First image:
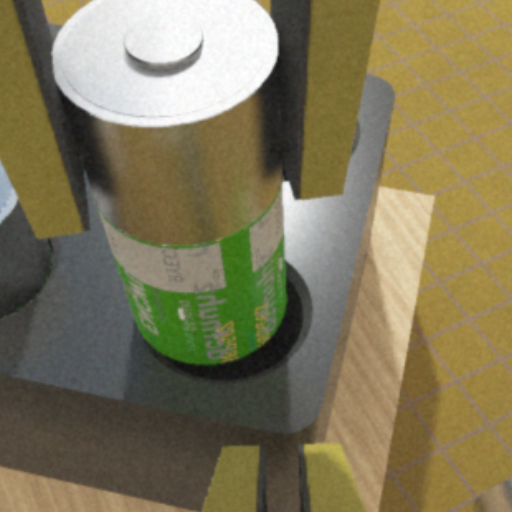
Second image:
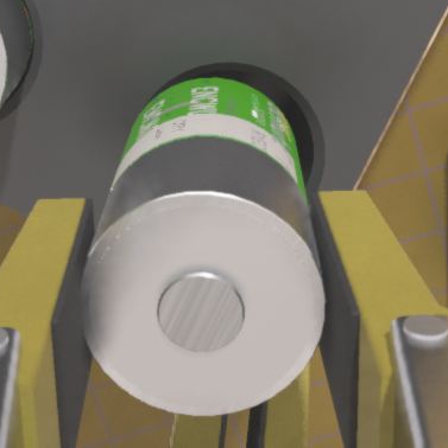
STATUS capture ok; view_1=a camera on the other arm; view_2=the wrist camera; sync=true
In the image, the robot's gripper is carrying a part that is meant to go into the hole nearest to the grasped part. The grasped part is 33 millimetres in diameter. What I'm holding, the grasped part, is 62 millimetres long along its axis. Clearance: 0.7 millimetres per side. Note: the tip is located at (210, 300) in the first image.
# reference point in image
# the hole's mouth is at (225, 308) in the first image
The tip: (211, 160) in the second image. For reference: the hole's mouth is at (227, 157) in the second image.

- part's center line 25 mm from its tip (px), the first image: (195, 219)
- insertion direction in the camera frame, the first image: [-0.01, 0.50, 0.87]
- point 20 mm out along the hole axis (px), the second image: (230, 194)
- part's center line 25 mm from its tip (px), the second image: (208, 208)
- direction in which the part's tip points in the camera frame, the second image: [0.03, -0.29, 0.96]
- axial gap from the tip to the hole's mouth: 3.0 mm
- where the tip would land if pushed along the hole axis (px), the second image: (211, 155)
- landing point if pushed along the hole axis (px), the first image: (211, 308)
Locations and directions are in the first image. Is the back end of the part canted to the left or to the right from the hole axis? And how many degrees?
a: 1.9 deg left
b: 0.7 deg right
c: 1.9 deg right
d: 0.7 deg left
a
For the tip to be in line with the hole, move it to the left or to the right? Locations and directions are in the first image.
right
